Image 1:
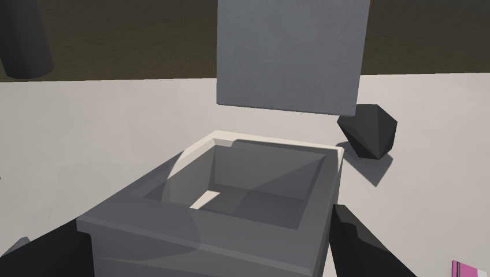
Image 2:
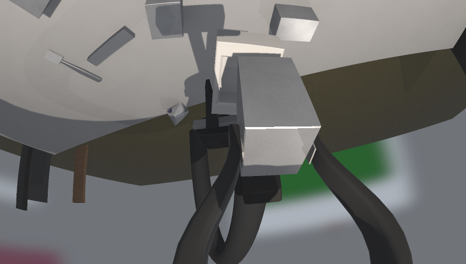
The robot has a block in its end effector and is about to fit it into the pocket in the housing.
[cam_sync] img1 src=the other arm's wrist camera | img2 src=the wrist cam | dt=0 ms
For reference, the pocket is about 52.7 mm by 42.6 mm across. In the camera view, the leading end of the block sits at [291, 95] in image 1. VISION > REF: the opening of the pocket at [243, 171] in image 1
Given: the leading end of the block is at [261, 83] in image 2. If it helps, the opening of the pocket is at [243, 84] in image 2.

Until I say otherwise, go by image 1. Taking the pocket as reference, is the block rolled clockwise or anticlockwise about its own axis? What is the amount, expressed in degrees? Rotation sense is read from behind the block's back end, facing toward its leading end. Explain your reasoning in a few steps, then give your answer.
Across its leading end, its midline runs from [238, 91] to [348, 100]
Matched to the pocket, that would run from [240, 90] to [348, 101]
So it's rolled about 6° anticlockwise
Answer: 6 deg anticlockwise
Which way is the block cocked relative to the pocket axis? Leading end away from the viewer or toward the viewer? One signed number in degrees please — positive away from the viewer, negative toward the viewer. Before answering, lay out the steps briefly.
If it were straight, the block would be seen about 80° from end-on
It's seen about 80° from end-on
Its back end leans 80 - 80 = 0°
Answer: 0
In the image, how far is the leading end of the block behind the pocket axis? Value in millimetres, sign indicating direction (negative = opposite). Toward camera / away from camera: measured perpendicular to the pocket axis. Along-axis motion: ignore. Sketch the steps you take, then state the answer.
Image 1: leading end at [291, 95], pocket at [243, 171]
Image 2: leading end at [261, 83], pocket at [243, 84]
Let g be the gap along the axis, d the offset away from image 1's camera, and s the offset to the right in image 1
s ≈ 14.7 mm
In image 1 it looks 26.8 mm out along the axis: 0.92 g + 0.39 d - 0.03 s = 26.8
In image 2 it looks 0.8 mm out along the axis: 0.61 g - 0.79 d - 0.01 s = 0.8
Solving: g = 22.7 mm, d = 16.3 mm
Answer: 16.3
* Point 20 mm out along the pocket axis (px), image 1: [245, 111]
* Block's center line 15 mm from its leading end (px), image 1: [295, 51]
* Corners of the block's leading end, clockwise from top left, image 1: [218, 104], [252, 82], [345, 89], [352, 116]
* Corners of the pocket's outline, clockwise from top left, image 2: [223, 57], [272, 62], [260, 106], [218, 103]
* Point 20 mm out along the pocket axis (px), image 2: [245, 98]
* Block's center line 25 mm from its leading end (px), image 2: [266, 104]
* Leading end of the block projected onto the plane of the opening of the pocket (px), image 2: [258, 67]
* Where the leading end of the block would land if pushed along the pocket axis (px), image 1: [287, 156]
